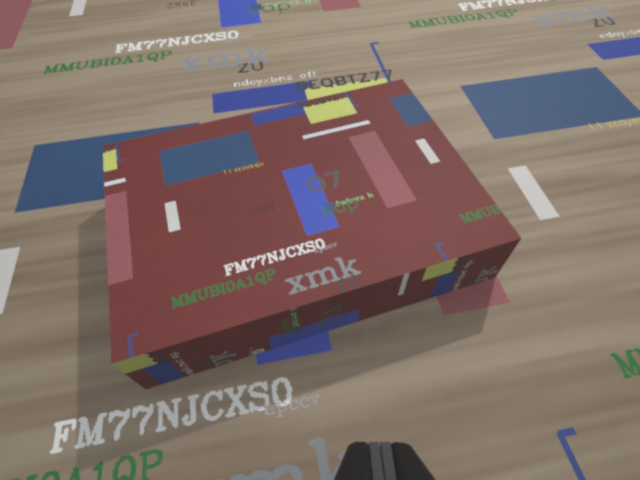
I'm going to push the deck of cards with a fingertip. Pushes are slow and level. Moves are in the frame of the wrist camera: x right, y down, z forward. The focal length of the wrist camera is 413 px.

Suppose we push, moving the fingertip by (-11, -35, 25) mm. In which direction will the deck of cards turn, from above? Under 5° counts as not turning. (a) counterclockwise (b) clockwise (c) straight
c

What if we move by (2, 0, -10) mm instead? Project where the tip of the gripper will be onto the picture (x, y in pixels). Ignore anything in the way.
(399, 478)
